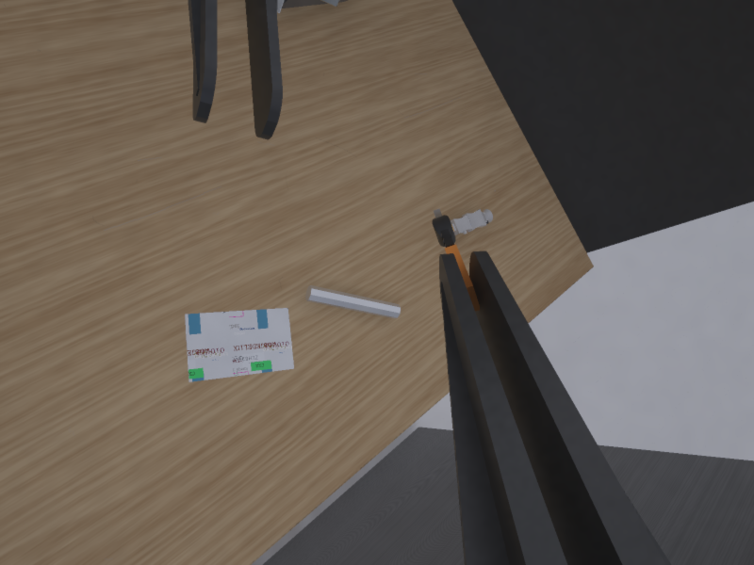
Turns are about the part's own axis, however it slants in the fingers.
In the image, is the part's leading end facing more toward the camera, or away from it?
Away
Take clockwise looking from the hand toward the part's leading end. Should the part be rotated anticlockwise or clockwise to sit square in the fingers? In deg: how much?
15° clockwise
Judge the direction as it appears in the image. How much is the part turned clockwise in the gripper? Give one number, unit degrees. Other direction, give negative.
-15
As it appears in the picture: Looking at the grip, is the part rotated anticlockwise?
Yes
